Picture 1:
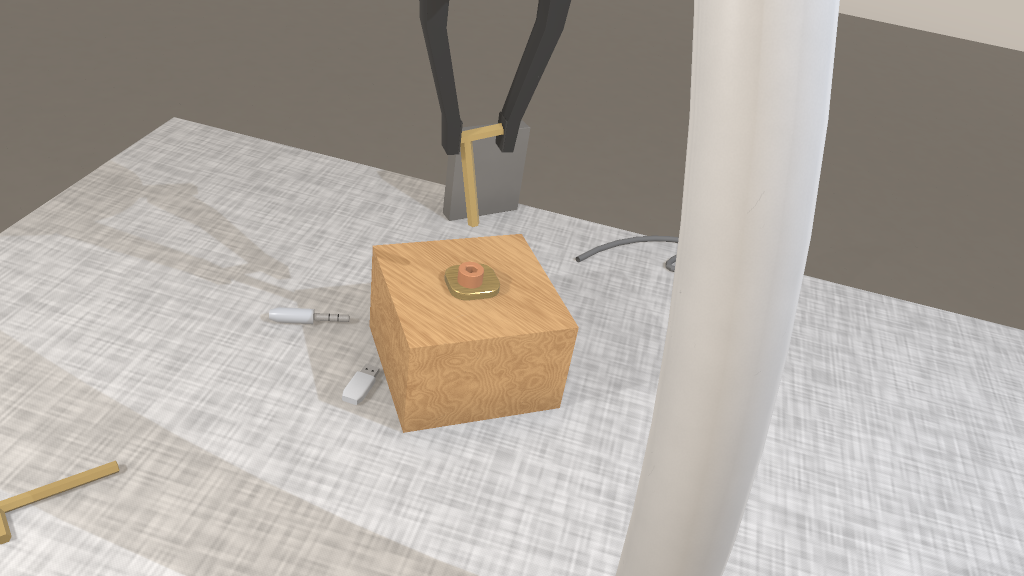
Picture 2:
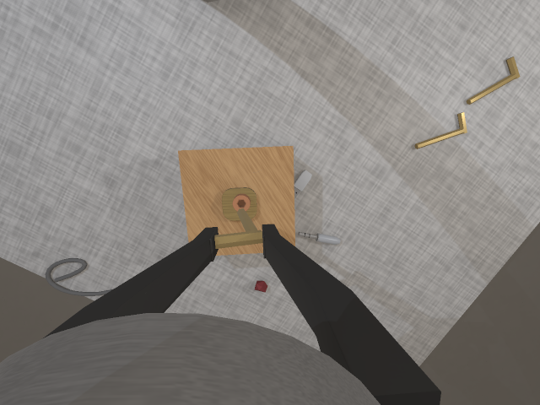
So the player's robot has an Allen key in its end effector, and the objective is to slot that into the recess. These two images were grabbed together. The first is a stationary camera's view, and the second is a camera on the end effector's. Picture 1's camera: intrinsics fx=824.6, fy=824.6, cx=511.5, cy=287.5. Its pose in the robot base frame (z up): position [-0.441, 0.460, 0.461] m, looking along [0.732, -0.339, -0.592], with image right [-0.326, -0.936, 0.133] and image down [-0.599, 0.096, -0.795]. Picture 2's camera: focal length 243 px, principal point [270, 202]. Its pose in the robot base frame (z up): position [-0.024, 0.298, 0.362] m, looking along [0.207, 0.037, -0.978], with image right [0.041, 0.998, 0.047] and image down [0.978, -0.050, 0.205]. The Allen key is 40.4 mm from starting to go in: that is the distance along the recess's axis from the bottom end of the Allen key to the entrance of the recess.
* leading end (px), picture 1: [473, 224]
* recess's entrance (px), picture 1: [471, 268]
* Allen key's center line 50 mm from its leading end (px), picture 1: [468, 165]
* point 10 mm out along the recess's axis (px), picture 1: [472, 257]
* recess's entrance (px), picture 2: [241, 203]
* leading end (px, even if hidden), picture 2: [241, 212]
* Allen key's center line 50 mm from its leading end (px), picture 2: [249, 227]
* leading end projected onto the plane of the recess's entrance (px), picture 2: [243, 203]
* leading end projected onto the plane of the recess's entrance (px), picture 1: [468, 269]
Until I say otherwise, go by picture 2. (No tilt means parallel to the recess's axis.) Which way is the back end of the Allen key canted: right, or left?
It's canted right.
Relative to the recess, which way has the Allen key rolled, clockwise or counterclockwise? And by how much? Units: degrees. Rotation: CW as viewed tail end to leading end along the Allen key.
Hard to tell from this view: probably between 14 degrees clockwise and 17 degrees counterclockwise. I'd look again from closer, or from another side.
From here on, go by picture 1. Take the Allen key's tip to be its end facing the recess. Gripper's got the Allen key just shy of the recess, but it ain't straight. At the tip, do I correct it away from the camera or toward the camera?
Toward
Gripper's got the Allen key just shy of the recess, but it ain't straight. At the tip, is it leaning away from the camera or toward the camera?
Away
